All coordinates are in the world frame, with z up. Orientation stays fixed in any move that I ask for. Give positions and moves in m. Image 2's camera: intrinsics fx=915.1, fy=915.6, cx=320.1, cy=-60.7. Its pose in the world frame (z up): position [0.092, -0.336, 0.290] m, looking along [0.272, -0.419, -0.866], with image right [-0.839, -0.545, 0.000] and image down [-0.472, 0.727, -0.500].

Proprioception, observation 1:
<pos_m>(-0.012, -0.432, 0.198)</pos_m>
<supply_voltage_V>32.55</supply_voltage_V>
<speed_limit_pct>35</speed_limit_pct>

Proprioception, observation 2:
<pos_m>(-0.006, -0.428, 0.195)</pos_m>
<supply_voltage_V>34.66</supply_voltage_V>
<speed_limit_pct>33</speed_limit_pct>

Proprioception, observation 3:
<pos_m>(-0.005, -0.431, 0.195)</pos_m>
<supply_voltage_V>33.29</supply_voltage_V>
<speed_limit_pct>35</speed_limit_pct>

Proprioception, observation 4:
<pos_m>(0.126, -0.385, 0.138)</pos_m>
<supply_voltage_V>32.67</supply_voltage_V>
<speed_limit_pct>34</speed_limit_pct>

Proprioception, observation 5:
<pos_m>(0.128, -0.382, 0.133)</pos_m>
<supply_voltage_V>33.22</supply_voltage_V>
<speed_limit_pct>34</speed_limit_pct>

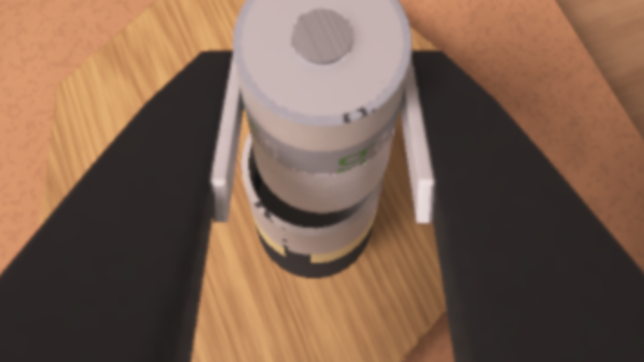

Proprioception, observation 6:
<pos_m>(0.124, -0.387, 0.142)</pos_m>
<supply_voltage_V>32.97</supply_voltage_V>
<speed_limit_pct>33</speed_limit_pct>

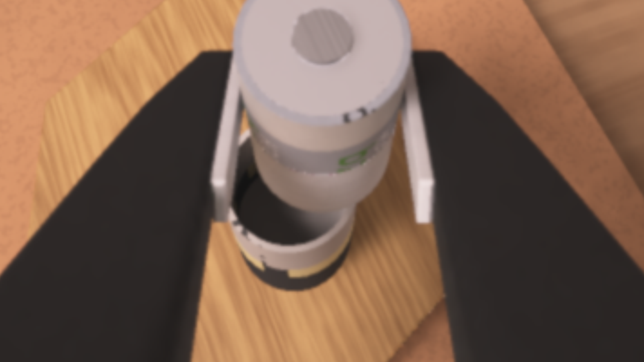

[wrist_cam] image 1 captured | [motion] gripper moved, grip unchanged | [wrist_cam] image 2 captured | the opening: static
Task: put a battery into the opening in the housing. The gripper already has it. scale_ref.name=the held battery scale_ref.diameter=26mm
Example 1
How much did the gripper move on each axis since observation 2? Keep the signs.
(0.130, 0.041, -0.053)
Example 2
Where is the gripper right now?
(0.124, -0.387, 0.142)
